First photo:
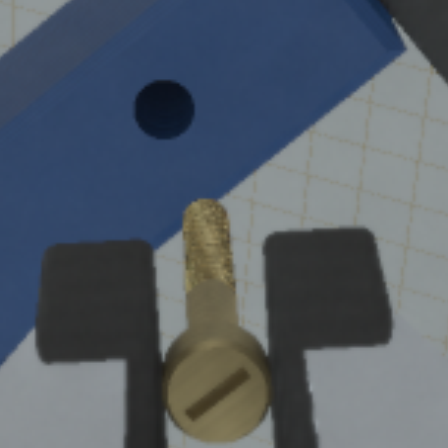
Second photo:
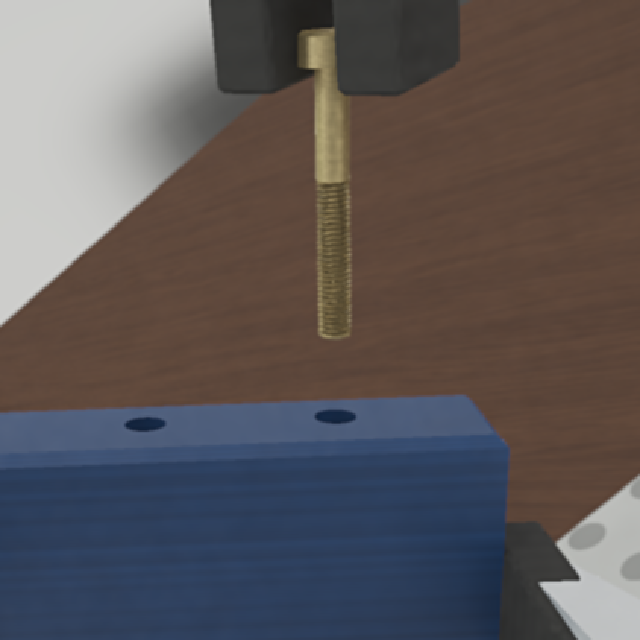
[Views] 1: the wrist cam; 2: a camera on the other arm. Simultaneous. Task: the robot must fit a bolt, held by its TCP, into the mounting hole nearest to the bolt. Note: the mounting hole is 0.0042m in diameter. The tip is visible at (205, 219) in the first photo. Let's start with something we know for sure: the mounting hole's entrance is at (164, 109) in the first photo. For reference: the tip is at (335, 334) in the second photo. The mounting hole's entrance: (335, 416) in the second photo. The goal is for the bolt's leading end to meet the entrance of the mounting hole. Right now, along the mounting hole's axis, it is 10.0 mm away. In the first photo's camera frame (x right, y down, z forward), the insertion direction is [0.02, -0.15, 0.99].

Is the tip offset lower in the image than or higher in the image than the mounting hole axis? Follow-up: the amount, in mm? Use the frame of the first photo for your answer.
4.6 mm lower
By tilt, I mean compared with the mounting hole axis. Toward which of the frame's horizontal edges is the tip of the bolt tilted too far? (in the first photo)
Toward the top edge
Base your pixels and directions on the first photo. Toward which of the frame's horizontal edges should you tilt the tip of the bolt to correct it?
Toward the bottom edge
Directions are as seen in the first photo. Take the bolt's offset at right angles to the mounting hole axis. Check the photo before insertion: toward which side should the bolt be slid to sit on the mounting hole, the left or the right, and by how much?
The left, 2.7 mm
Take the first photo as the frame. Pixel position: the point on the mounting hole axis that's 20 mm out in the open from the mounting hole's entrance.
(163, 193)
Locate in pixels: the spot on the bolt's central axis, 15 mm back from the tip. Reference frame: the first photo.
(211, 308)
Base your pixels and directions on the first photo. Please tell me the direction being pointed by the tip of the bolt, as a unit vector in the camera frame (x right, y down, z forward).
[0.02, -0.20, 0.98]
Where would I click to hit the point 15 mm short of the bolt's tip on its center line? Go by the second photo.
(333, 171)
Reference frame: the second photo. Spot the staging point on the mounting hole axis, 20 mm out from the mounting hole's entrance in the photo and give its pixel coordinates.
(336, 215)
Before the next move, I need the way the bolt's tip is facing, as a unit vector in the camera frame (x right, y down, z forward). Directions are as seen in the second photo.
[0.06, 0.94, 0.33]
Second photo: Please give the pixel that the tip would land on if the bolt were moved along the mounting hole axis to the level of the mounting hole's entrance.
(334, 435)
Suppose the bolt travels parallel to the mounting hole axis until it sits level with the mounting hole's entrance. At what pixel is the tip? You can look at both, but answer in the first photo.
(203, 176)
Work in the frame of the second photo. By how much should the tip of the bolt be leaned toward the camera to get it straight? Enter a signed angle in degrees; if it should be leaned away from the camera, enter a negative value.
2°
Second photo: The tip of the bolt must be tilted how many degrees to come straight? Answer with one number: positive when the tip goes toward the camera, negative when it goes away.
+2°
